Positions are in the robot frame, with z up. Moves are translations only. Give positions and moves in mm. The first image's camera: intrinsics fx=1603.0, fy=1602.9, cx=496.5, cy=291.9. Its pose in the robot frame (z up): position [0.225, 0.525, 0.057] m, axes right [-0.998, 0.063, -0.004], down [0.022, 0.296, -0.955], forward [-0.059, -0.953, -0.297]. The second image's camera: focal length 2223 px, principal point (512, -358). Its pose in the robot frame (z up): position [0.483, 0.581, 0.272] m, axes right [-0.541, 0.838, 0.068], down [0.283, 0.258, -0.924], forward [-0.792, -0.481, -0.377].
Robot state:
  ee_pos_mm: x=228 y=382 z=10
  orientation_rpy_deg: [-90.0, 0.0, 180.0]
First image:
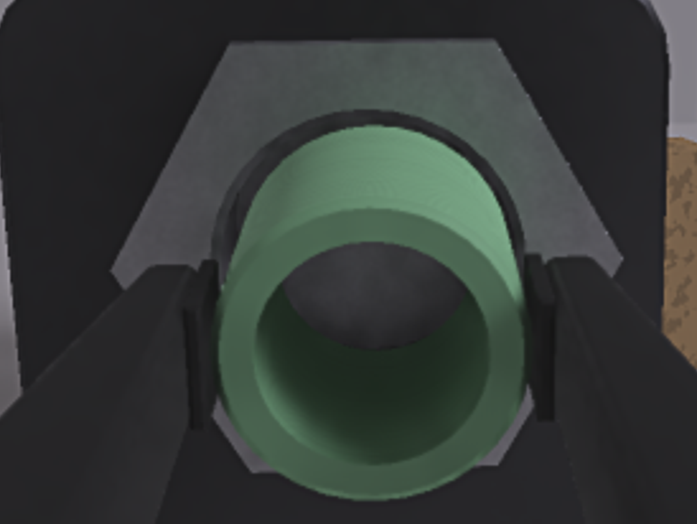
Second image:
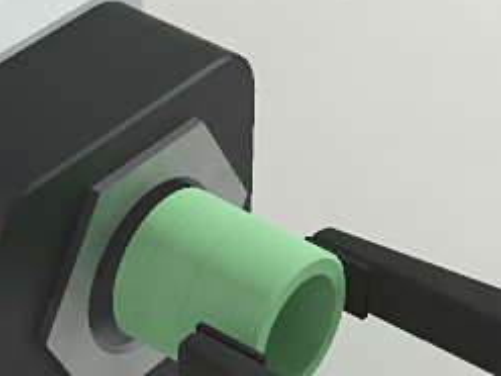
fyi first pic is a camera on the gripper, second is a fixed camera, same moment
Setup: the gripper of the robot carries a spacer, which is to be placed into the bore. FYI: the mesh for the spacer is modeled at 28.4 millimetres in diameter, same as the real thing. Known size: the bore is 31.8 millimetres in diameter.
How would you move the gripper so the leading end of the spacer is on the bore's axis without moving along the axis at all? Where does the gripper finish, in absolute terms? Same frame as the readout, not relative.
x=229 y=382 z=8

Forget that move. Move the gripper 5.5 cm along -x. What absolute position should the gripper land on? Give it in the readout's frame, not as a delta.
x=173 y=382 z=10
